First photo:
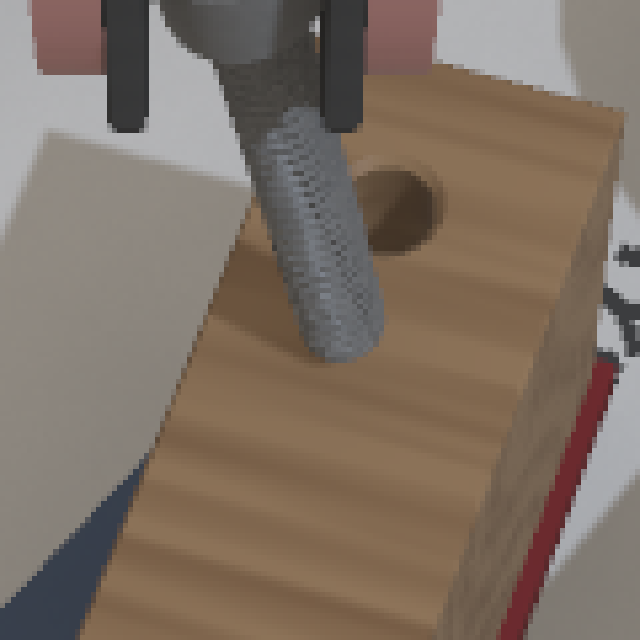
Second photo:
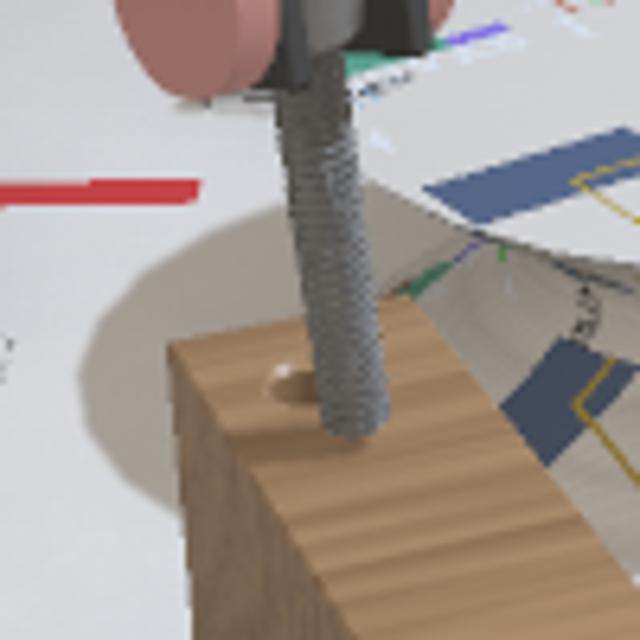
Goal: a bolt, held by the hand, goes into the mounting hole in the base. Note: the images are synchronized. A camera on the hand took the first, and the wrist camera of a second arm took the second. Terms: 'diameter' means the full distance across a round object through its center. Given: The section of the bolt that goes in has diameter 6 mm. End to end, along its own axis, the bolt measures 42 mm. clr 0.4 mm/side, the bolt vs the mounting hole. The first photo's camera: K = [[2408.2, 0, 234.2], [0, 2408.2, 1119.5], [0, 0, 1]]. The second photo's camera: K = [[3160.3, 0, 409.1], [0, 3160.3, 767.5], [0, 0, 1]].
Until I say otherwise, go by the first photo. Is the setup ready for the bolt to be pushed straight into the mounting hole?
Not yet. Swing the bolt's top 7 degrees right, pivoting on its tip. Shift the bolt 3.3 mm right and 10.2 mm away from the camera. Then push it straight in.
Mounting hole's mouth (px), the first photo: (386, 204)
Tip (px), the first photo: (343, 324)
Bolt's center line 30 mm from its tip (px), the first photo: (264, 53)
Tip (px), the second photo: (356, 417)
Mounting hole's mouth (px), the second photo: (309, 382)
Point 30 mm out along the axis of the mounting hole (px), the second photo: (287, 49)
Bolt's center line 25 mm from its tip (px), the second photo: (318, 152)
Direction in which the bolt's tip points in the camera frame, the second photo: [0.10, 0.74, 0.66]
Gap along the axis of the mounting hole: 2.0 mm
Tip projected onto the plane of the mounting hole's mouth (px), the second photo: (357, 439)
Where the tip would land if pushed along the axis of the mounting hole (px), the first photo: (344, 340)
